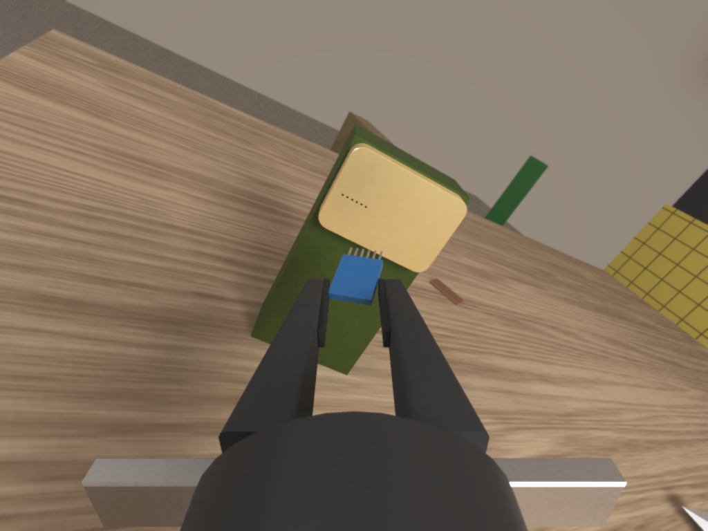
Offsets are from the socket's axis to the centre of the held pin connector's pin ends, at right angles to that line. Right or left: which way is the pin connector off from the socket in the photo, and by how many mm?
Right, 4.6 mm

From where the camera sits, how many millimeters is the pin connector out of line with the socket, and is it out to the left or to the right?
4.6 mm, to the right

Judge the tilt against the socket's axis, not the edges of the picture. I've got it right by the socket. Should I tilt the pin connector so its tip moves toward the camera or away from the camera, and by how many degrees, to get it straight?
Tip away from the camera, 15.8°

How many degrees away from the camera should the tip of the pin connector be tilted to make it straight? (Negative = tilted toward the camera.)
15.8°

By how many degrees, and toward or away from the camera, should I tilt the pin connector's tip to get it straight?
15.8 degrees, away from the camera.

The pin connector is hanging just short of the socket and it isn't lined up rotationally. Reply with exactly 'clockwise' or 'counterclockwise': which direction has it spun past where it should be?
counterclockwise

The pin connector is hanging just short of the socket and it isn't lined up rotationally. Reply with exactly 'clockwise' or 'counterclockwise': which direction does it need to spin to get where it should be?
clockwise

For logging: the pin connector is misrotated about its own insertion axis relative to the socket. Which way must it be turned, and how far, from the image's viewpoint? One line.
clockwise 28.3 degrees

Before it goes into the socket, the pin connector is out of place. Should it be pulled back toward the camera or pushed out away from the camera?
Pulled back

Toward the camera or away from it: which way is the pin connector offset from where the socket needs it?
Away

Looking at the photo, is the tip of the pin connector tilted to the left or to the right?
To the right.

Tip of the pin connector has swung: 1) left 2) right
2
